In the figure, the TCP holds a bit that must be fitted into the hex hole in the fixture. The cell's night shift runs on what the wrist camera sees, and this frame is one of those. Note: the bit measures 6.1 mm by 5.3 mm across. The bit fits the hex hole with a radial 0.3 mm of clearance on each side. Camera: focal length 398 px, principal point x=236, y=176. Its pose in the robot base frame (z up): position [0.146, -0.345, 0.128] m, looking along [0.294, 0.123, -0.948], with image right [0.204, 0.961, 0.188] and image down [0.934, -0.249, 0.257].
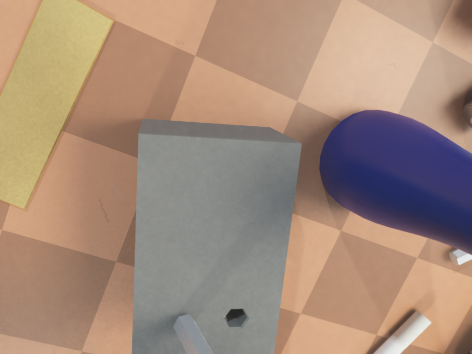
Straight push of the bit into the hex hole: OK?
No. Tilt the bit's tail end 14° left, pivoting on its tip. Twist it 5° clockwise, as seen from its tail end. Move the bit 14.5 mm right and 3.6 mm to the far side. Then push it straight in.
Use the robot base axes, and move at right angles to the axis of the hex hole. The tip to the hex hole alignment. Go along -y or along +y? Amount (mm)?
14.4 mm +y
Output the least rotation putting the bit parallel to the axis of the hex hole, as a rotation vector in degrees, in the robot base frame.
[14, -3, 0]
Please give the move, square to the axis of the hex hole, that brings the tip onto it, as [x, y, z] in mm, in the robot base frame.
[4.3, 14.4, 0.0]
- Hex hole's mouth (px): x=236, y=319
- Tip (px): x=183, y=323
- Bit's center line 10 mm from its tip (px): x=195, y=344
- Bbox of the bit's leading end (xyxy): [173, 313, 193, 332]
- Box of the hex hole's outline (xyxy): [225, 309, 246, 328]
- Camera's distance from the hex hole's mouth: 12.1 cm
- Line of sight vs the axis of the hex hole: 36°
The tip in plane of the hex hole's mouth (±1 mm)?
Yes
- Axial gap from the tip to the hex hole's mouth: 0.8 mm
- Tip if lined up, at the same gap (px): x=236, y=320
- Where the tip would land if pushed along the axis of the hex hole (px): x=183, y=321
